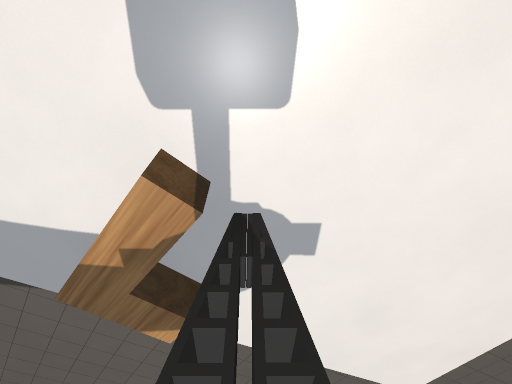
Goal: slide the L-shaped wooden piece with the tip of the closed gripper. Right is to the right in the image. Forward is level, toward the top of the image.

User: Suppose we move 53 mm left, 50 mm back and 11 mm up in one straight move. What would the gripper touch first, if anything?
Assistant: The L-shaped wooden piece

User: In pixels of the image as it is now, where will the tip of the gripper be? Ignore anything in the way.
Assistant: [150, 313]

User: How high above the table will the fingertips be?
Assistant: 23 mm

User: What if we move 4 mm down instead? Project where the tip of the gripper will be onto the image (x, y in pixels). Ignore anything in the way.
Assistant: [247, 222]

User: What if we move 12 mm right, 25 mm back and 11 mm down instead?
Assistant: [269, 249]

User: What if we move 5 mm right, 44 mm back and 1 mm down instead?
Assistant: [256, 285]

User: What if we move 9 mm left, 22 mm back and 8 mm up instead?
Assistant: [229, 273]
